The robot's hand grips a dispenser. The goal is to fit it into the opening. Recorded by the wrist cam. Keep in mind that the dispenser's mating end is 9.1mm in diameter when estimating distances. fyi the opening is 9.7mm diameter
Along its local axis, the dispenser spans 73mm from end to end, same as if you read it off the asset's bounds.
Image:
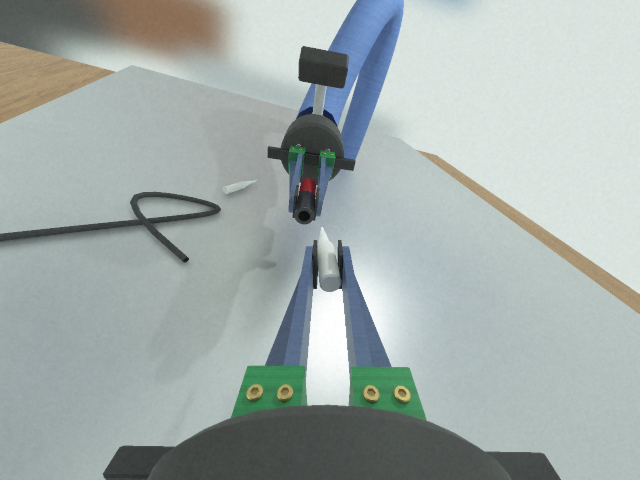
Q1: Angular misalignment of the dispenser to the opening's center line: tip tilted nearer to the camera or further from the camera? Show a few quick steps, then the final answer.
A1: If it were straight, the dispenser would be seen about 31° from end-on
It's seen about 25° from end-on
Its back end leans 31 - 25 = 6° nearer to the camera, so its tip points further from the camera
Final answer: further
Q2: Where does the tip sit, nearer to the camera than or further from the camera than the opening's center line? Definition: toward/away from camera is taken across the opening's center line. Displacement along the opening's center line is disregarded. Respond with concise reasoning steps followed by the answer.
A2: Tip at [321, 227], opening at [304, 216]
Gap along the axis ≈ 7.4 mm
Pushed straight in, it lands at [321, 223]
Its miss has a component of 5.6 px further from the camera
Scale that way ≈ 1.06 px/mm
Offset = 5.6 / 1.06 = 5.3 mm
Final answer: further
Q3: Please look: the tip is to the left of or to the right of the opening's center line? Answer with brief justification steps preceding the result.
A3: Tip at [321, 227], opening at [304, 216]
Gap along the axis ≈ 7.4 mm
Pushed straight in, it lands at [321, 223]
Its miss has a component of 18.2 px to the right
Scale that way ≈ 1.22 px/mm
Offset = 18.2 / 1.22 = 14.9 mm
Final answer: right
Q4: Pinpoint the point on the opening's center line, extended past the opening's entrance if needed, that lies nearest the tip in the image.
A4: [303, 220]
